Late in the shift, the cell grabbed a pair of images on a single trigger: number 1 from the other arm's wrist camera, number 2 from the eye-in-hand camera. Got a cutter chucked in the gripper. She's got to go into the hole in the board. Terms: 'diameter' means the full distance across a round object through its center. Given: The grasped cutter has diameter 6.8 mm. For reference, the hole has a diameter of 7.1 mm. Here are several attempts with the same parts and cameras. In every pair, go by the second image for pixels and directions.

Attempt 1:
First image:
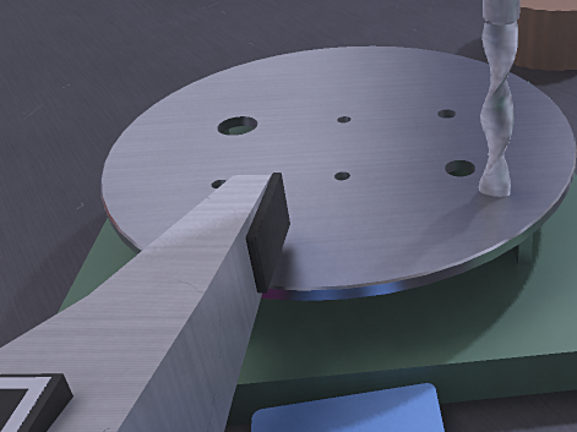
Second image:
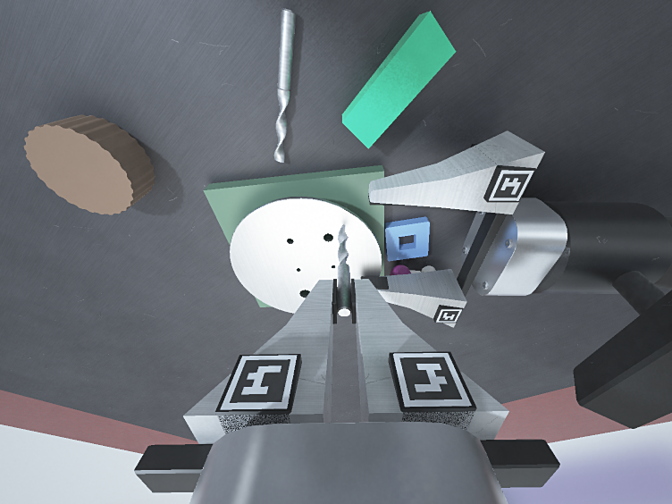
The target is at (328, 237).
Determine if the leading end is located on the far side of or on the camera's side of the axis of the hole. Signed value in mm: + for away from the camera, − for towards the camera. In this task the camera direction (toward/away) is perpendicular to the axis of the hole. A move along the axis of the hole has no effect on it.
-7.5

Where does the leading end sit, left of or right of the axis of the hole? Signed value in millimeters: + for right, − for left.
+9.6

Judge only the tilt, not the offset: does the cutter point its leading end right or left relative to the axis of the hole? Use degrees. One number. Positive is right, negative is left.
0

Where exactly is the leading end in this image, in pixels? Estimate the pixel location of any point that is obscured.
(342, 228)

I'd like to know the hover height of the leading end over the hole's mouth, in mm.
0.2 mm

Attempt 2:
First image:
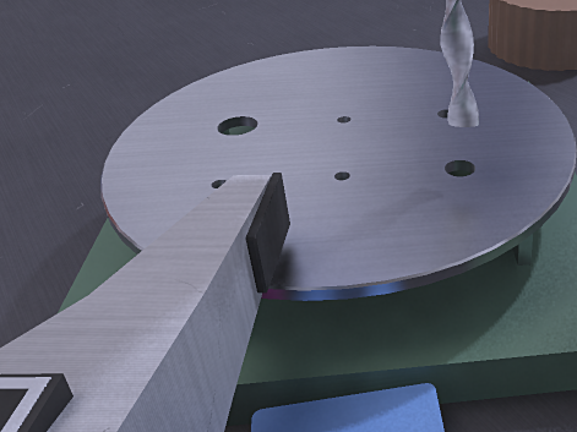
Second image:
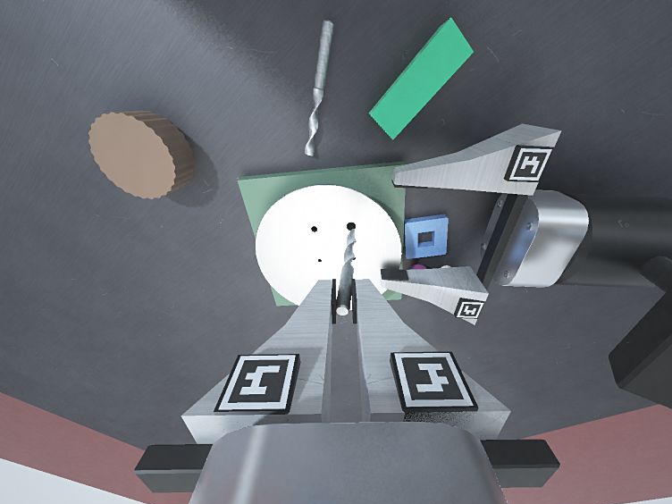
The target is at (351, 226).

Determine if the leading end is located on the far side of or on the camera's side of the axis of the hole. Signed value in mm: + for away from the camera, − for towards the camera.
-0.7

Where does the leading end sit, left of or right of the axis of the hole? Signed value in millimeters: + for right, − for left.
+1.0

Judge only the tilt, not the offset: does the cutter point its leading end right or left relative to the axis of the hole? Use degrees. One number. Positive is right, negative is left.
+4

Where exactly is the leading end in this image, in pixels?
(352, 232)

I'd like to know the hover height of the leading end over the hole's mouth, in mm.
12.0 mm

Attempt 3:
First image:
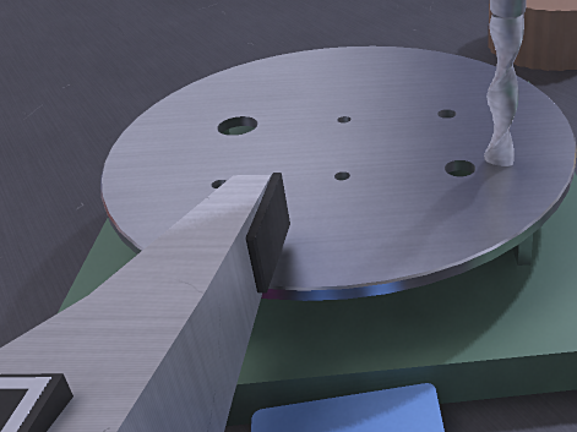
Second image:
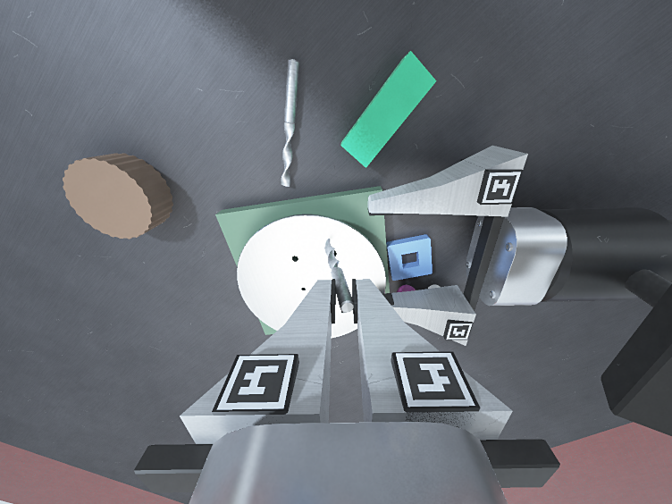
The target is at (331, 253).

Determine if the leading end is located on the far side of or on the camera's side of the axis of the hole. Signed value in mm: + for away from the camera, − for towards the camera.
-8.5

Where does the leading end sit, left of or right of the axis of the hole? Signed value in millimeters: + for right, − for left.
-3.5

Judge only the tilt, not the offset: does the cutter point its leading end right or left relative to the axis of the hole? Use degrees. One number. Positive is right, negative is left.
-10

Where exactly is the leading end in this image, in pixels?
(327, 242)

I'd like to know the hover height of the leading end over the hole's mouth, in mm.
0.5 mm

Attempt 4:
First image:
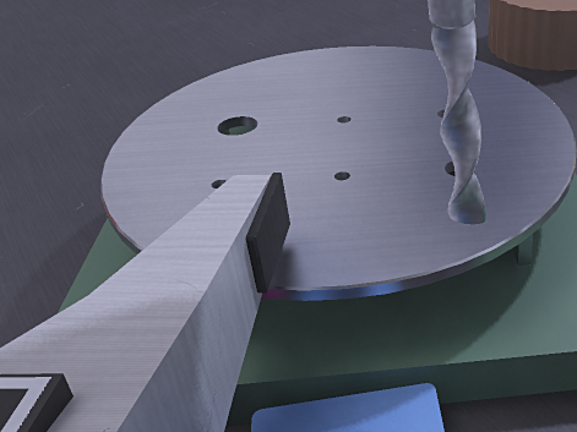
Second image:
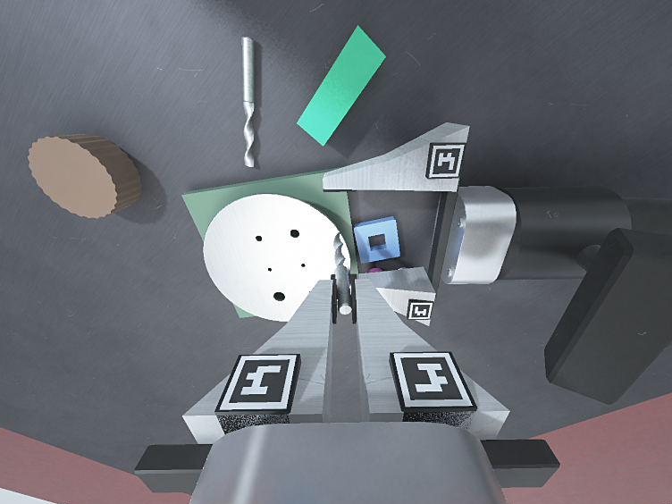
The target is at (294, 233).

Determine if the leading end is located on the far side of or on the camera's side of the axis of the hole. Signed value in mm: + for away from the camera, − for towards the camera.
-10.6

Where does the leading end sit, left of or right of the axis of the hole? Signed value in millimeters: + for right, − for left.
+29.1

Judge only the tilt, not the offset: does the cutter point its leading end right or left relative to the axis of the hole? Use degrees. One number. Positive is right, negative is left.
-5

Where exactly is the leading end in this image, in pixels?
(337, 236)

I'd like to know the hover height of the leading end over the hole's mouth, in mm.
9.1 mm

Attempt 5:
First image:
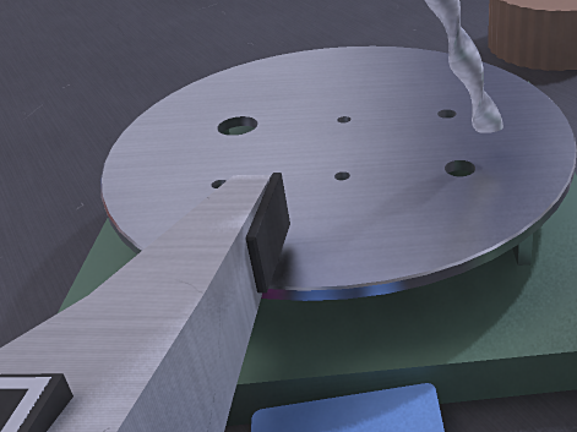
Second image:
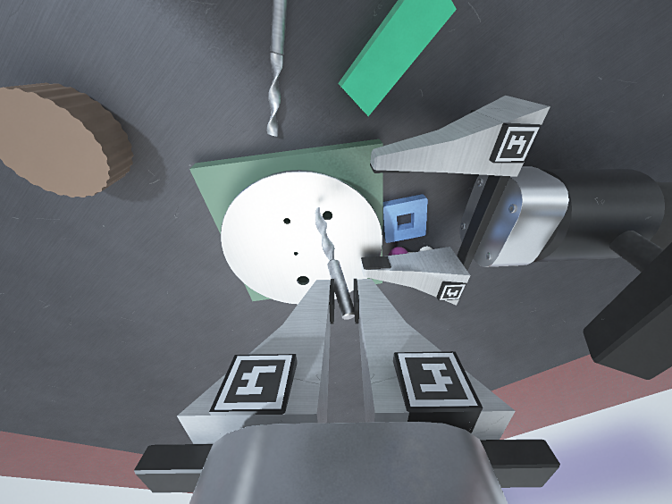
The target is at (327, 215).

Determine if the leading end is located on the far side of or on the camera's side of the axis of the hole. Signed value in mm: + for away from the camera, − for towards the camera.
-7.1

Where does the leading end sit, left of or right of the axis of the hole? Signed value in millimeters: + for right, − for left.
-6.1

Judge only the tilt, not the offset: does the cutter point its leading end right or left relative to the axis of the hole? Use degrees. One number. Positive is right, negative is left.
-9

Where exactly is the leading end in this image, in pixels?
(317, 211)

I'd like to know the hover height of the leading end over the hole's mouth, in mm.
6.8 mm
